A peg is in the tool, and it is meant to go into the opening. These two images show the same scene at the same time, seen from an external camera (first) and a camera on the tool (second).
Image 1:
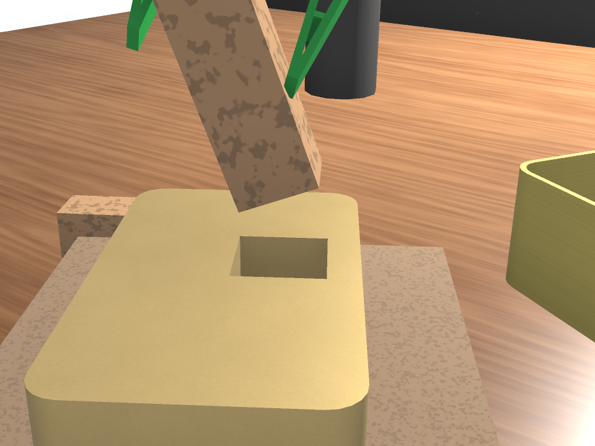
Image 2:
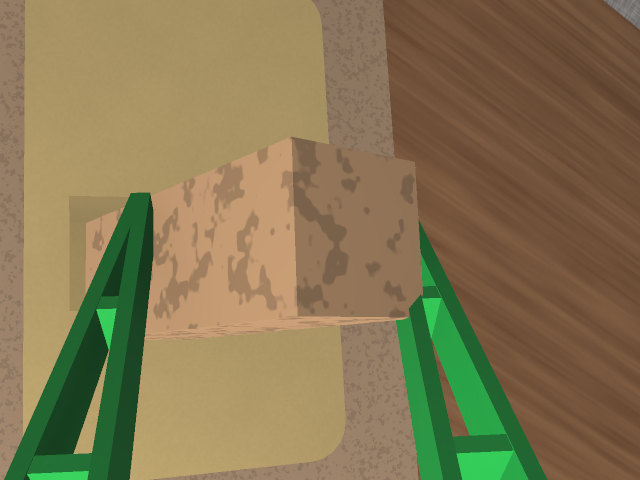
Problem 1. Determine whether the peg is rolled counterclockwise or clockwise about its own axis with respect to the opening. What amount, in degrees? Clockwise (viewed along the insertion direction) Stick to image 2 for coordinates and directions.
clockwise, 1 degree

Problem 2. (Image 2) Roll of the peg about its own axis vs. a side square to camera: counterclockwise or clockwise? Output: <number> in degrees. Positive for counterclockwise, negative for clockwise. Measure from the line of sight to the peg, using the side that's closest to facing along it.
-14

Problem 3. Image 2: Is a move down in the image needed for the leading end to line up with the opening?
no

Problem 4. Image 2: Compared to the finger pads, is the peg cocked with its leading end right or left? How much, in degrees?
left, 36 degrees

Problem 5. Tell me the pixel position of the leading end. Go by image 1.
[281, 185]

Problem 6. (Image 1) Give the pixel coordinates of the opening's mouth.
[280, 256]

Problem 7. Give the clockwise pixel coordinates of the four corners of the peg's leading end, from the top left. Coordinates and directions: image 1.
[248, 183], [322, 160], [318, 188], [238, 212]

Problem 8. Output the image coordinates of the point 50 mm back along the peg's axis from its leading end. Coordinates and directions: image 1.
[213, 5]

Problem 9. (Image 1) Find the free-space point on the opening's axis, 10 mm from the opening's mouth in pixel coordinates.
[281, 222]

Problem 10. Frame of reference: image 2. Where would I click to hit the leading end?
[140, 283]

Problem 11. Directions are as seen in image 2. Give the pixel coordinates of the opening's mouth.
[129, 252]

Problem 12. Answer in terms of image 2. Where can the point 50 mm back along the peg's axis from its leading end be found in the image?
[297, 246]

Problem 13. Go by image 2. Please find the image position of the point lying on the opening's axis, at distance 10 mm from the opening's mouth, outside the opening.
[133, 245]

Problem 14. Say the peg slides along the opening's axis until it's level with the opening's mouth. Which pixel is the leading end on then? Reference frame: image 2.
[131, 291]

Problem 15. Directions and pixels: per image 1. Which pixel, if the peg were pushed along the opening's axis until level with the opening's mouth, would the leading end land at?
[281, 242]

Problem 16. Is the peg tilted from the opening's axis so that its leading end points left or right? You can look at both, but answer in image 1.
right

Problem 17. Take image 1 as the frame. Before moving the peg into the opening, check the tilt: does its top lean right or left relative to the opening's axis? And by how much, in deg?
left, 20 degrees

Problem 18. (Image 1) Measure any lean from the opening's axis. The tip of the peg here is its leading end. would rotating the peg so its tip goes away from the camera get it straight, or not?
yes

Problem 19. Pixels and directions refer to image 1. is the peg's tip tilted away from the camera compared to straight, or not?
no

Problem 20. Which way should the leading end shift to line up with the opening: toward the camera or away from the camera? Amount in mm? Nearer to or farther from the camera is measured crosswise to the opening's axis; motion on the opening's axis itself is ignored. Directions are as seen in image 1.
toward, 8.6 mm
